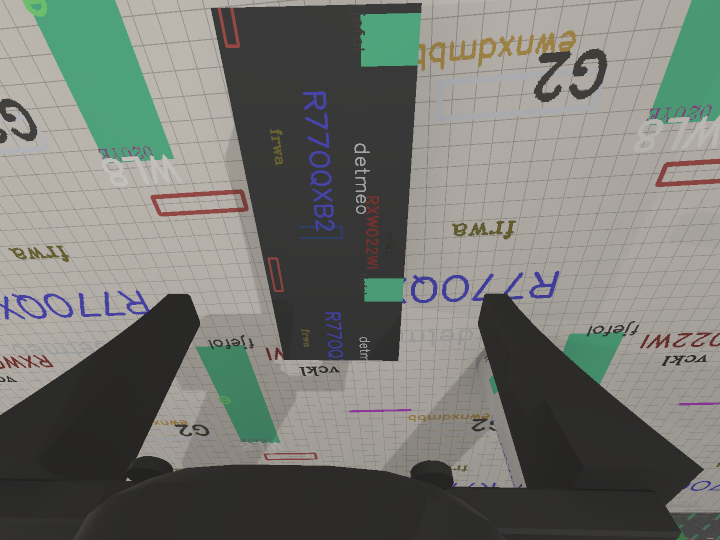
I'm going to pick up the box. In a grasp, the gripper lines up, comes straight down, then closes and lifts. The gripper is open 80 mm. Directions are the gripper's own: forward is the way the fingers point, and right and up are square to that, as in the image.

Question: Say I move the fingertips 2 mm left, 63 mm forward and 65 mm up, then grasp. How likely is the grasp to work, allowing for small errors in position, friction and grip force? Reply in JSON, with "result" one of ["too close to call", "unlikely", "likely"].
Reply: {"result": "likely"}
